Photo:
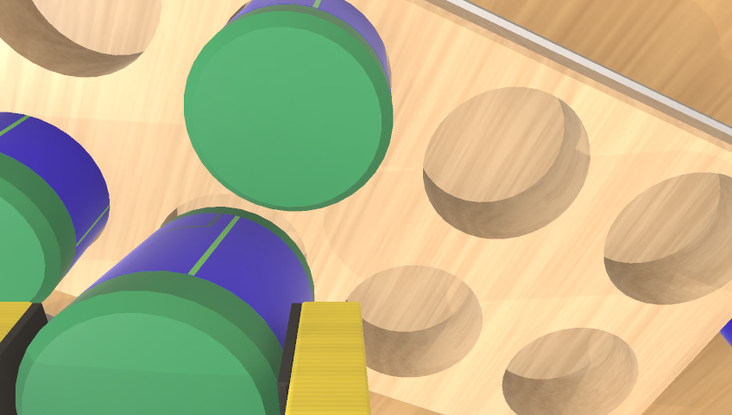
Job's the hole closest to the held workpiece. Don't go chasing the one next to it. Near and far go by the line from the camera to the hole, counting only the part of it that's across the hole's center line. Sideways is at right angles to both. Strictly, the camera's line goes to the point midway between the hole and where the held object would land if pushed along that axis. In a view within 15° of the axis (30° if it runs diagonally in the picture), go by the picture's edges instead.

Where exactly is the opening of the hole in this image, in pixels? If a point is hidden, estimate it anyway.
(231, 261)

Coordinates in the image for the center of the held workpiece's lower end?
(227, 289)

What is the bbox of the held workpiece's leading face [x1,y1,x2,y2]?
[149, 214, 305, 359]

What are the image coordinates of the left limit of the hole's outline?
(156, 237)

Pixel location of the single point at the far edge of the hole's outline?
(211, 317)

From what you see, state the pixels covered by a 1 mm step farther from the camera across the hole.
3.4

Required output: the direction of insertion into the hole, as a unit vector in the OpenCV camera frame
[0.00, -0.47, 0.88]

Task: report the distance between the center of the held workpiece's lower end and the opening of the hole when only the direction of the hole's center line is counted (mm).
21.7 mm

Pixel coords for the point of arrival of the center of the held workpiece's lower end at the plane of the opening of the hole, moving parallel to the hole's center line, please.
(247, 233)

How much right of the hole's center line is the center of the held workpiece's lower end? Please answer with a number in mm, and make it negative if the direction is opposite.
1.1

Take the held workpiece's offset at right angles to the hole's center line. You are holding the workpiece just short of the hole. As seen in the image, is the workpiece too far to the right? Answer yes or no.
Yes

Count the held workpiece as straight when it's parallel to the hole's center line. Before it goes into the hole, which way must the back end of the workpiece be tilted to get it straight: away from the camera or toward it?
The back end must be tilted 12° away from the camera.

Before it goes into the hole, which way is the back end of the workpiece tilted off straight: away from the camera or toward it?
The back end is tilted 12° toward the camera.

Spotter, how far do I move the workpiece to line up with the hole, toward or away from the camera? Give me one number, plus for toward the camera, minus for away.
-9.1 mm

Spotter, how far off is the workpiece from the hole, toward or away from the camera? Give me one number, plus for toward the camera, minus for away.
+9.1 mm

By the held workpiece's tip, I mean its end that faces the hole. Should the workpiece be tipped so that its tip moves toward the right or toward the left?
Its tip should move toward the left.

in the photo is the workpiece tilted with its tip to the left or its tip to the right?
right

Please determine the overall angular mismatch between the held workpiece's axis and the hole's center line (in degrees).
13 degrees
